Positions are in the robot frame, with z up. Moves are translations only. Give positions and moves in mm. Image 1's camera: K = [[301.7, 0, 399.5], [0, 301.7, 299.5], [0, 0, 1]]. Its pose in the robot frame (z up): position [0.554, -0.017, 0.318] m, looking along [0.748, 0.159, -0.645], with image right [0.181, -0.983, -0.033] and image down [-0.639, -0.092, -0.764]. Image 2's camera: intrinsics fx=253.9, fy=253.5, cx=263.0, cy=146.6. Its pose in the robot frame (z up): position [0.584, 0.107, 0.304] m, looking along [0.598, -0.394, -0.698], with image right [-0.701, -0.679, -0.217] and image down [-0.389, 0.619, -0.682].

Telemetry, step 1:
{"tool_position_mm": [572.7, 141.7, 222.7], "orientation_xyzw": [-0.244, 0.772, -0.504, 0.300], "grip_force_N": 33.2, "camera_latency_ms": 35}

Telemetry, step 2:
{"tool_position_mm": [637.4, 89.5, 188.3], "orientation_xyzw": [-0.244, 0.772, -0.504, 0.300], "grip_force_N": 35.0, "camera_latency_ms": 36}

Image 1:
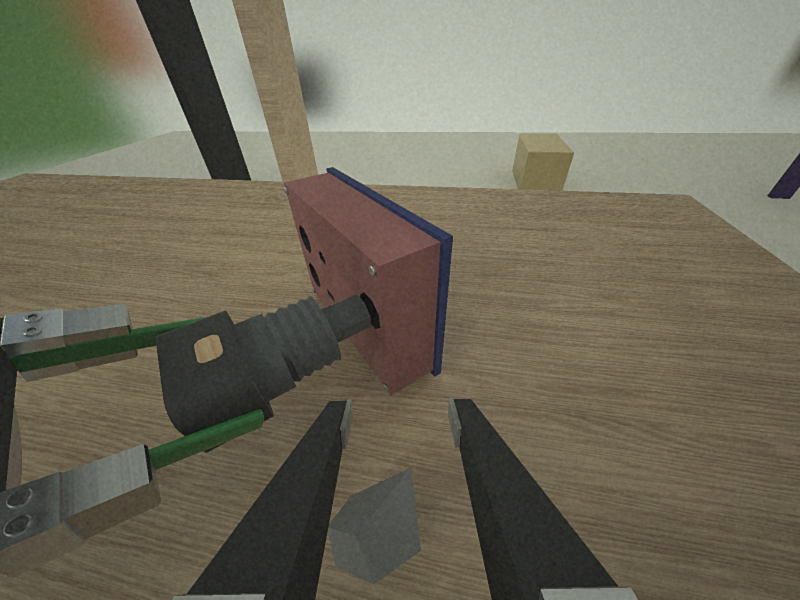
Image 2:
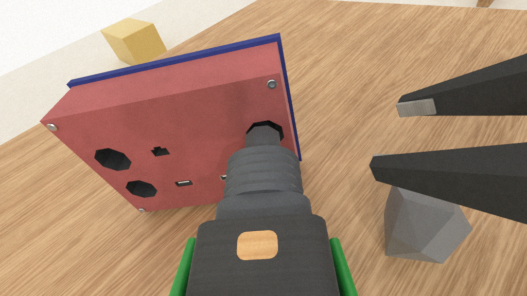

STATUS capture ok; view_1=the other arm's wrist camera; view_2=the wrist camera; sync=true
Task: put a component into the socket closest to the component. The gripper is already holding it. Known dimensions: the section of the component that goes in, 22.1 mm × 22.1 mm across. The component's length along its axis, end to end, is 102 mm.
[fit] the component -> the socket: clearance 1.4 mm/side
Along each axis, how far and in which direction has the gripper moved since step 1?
[64.7, -52.2, -34.4]
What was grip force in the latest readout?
35.0 N
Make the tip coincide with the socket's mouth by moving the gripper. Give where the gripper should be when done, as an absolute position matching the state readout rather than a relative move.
[639.9, 85.5, 186.4]
